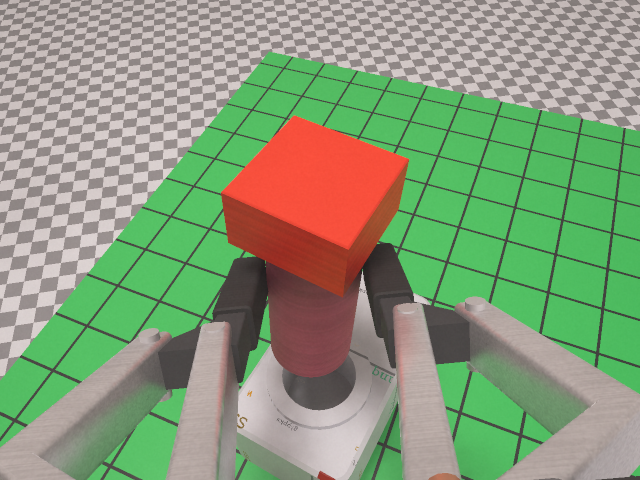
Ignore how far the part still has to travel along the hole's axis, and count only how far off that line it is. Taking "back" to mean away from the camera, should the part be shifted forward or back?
forward

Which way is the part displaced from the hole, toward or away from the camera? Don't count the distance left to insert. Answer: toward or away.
away

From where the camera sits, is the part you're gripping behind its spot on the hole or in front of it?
Behind

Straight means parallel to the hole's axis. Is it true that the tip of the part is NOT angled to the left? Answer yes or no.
no

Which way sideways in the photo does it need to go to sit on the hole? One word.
right

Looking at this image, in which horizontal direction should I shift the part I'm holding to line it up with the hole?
To the right.

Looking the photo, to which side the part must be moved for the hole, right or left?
Right
